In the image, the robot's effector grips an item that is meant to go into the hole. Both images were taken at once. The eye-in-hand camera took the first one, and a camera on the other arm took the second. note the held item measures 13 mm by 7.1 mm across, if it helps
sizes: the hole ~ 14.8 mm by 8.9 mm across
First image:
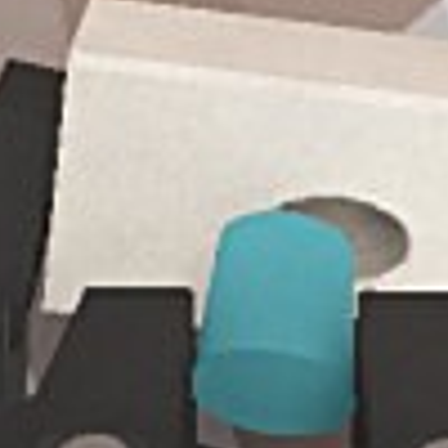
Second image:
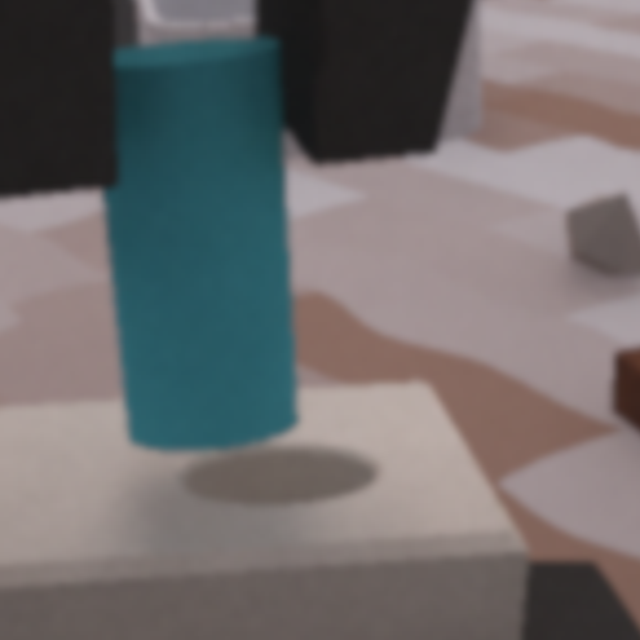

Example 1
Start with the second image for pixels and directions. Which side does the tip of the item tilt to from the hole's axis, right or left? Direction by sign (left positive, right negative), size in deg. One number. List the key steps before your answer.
Tip at (213,429)
20 mm back along its center line: (193,172)
If it were straight, that would be at (211,171)
The difference has a component of 17.8 px left
At about 14.4 px/mm, that's 17.8 / 14.4 = 1.2 mm
Its rear end leans asin(1.2 / 20) = 3° that way, so its tip points right
Answer: -3

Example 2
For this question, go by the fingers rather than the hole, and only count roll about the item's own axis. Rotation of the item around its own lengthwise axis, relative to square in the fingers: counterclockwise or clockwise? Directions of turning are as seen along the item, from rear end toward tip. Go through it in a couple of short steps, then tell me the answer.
Across its tip, its midline runs from (129,438) to (297,419)
Square in the fingers, that would run from (130,443) to (294,414)
So it's rolled about 8° clockwise
Answer: clockwise

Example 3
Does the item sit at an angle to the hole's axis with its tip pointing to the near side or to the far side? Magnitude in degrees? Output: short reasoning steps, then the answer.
If it were straight, the item would be seen about 63° from end-on
It's seen about 63° from end-on
Its rear end leans 63 - 63 = 0°
Answer: 0 deg

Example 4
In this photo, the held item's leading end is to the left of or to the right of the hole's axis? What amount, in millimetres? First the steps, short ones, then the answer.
Tip at (213,429), hole at (279,472)
Gap along the axis ≈ 3.8 mm
Pushed straight in, it lands at (214,473)
Its miss has a component of 65.5 px left
Scale that way ≈ 13.18 px/mm
Offset = 65.5 / 13.18 = 5.0 mm
Answer: left, 5.0 mm
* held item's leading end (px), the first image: (286,246)
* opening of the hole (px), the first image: (335,241)
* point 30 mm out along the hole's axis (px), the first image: (355,395)
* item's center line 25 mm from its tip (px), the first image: (274,371)
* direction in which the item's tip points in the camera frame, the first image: [0.06, -0.25, 0.97]
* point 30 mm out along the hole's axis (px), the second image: (283,81)
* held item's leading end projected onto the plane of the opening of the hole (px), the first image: (285,230)

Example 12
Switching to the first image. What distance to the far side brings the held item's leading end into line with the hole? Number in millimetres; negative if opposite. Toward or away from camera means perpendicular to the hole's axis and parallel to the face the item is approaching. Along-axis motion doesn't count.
1.6
